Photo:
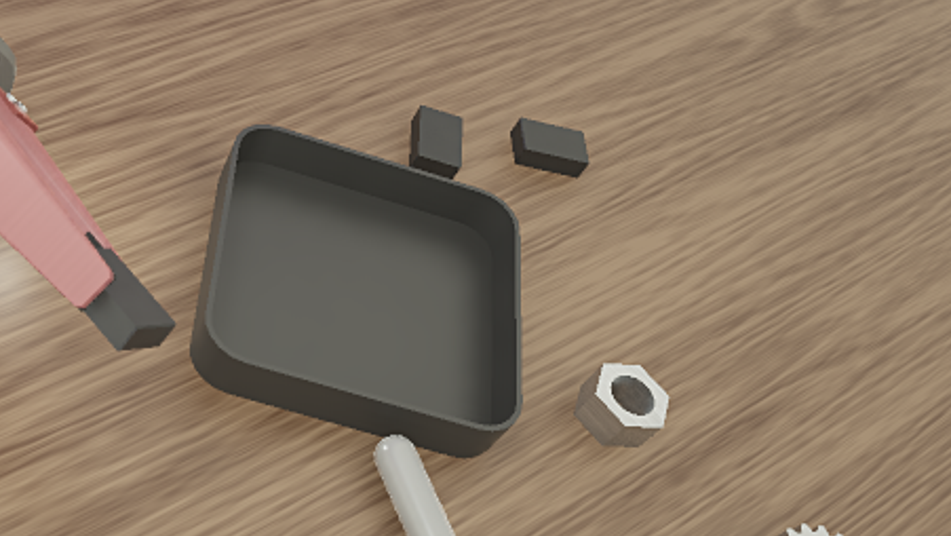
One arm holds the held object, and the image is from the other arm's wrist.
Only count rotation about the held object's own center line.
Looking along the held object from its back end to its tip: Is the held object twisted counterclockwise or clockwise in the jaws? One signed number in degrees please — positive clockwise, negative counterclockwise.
+19.4
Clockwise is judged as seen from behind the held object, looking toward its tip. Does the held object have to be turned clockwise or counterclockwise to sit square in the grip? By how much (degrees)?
Counterclockwise, 19.4 degrees
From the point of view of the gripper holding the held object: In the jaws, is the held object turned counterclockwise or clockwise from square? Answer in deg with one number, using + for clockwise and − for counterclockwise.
+19.4
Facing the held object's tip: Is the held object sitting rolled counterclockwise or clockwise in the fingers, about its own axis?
Counterclockwise
